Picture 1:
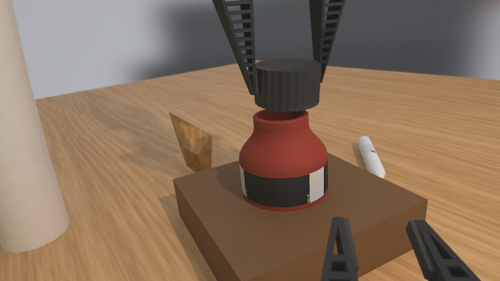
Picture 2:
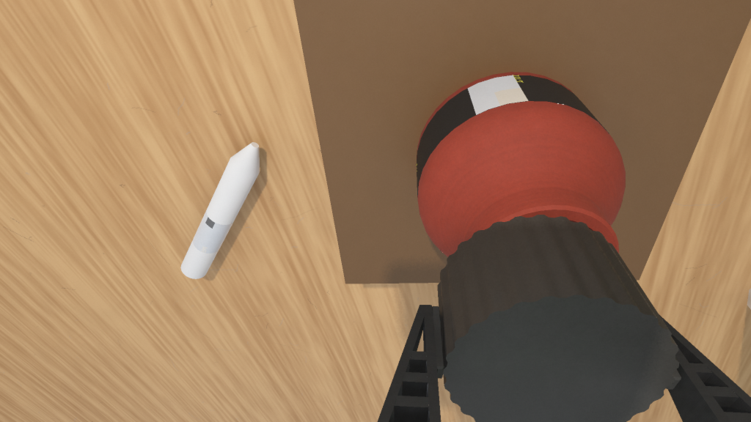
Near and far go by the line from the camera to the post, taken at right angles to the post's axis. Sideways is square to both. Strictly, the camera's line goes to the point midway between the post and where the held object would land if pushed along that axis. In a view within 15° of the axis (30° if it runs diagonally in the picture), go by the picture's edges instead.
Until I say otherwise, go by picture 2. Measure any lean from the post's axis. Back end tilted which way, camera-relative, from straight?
Toward the camera.
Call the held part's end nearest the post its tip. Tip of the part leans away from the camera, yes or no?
Yes
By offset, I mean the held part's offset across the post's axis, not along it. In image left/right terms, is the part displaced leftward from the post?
Yes
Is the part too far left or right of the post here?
left
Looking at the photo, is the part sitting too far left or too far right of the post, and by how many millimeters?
Too far left, 6.3 mm
